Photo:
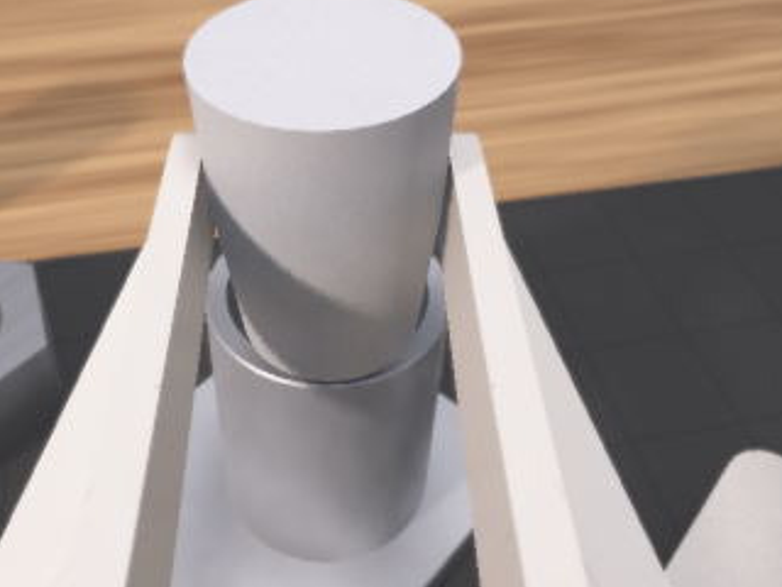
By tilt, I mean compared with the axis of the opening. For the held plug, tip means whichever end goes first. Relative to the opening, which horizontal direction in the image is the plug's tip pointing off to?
Right

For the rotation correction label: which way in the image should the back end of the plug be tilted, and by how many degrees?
Right, 2°

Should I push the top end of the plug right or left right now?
Right

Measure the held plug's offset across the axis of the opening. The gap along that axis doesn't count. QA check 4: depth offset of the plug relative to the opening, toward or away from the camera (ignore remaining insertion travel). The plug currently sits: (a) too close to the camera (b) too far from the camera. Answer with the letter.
a
